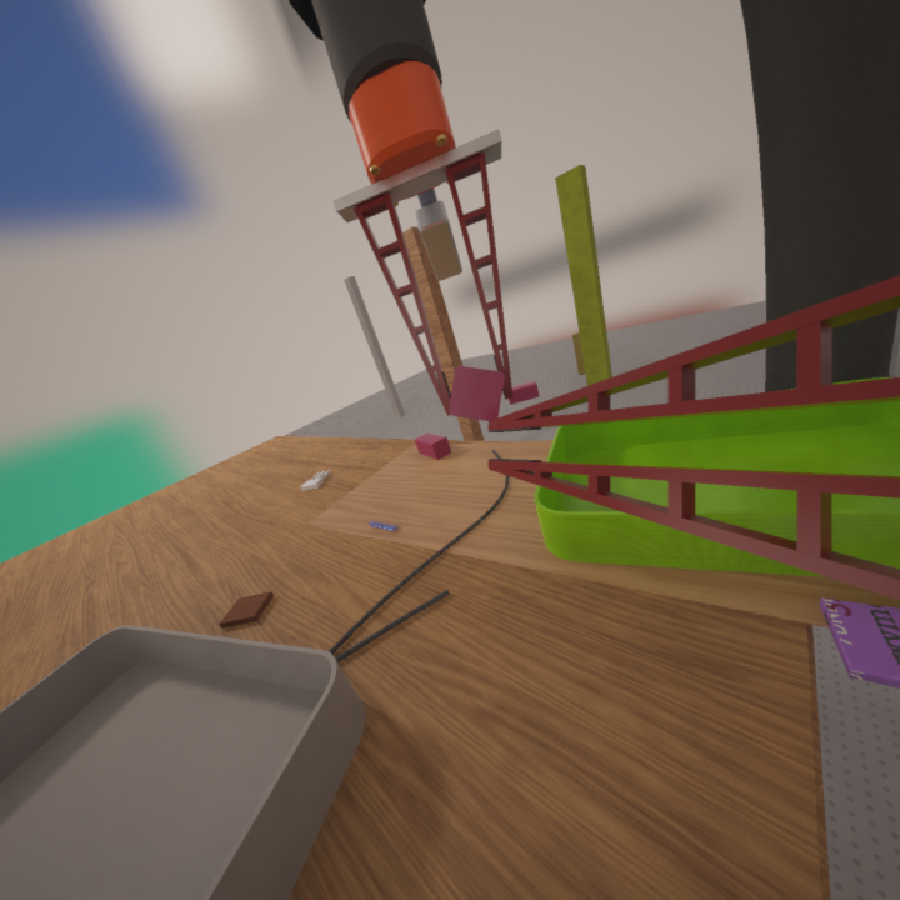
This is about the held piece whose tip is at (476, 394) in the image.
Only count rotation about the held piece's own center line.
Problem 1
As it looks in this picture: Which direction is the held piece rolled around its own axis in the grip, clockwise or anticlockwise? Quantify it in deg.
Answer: Clockwise, 24 degrees
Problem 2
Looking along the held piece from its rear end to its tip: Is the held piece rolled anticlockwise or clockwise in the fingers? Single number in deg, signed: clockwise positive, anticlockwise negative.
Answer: -24
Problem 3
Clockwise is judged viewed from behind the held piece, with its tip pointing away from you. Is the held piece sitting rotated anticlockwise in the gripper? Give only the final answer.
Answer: Yes
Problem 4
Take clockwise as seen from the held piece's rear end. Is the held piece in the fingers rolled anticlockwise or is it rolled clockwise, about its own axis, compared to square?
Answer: Anticlockwise
